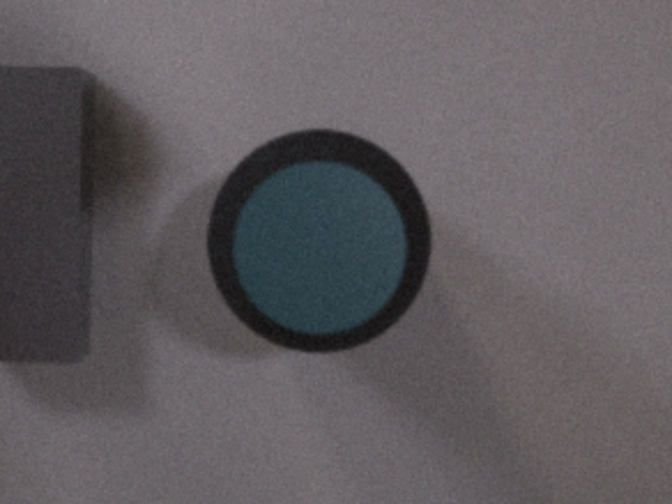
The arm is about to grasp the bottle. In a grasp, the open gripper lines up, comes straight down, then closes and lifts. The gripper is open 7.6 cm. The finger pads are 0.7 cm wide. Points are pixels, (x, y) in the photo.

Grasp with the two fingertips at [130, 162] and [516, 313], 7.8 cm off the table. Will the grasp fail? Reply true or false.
false
